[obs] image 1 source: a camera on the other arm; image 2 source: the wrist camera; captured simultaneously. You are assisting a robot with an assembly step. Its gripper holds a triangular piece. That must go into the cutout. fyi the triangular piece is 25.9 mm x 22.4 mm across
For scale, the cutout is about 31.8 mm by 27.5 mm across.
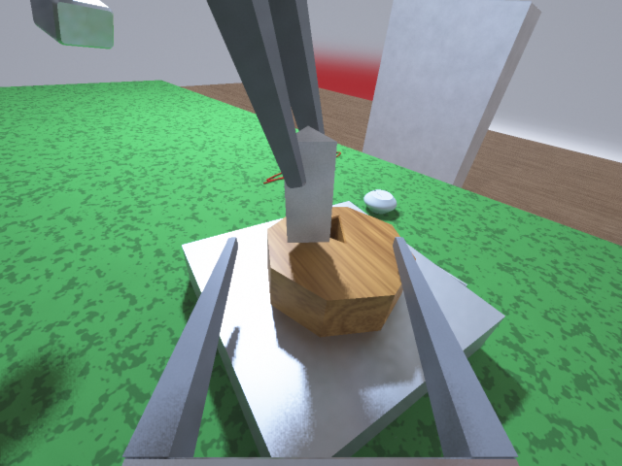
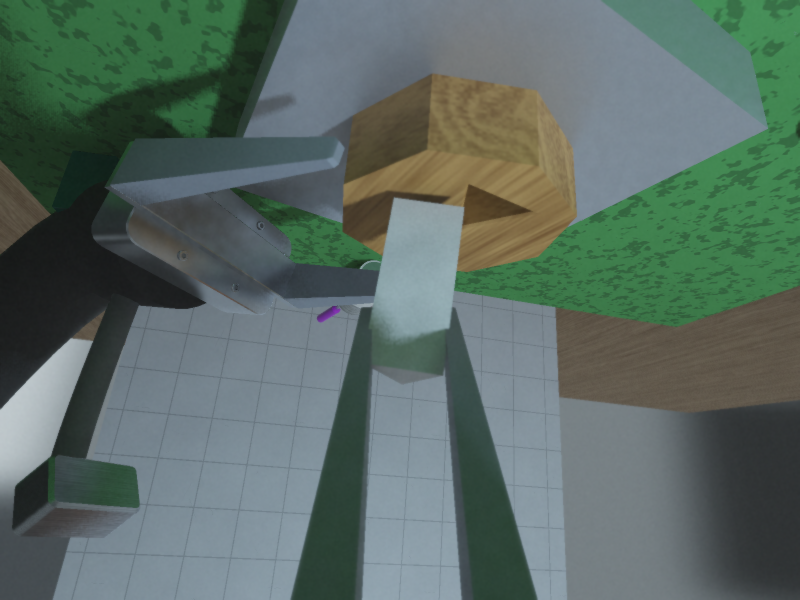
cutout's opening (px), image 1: [328, 227]
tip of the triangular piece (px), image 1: [308, 234]
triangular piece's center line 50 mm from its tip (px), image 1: [308, 160]
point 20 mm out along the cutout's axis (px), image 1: [332, 203]
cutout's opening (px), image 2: [486, 210]
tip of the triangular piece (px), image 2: [427, 213]
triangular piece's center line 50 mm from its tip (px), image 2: [408, 338]
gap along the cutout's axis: 6 mm
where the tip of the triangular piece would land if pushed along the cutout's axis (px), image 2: [428, 199]
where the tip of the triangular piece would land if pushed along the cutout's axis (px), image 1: [307, 242]
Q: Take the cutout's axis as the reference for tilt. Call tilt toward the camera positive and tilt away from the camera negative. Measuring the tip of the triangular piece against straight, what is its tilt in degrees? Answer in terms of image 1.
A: -4°
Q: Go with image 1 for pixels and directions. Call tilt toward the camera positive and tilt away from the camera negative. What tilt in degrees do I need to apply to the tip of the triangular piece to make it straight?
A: +4°
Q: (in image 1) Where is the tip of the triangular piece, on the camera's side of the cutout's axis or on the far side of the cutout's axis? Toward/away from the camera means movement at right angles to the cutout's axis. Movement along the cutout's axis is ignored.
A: camera's side
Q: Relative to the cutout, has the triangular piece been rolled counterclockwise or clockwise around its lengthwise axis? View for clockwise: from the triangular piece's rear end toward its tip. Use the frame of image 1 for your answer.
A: counterclockwise
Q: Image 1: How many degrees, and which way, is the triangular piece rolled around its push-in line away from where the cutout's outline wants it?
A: 30° counterclockwise.
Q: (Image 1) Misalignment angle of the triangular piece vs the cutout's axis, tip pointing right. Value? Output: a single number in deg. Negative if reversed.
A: +4
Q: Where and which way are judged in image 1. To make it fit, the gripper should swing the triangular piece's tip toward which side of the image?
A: Left
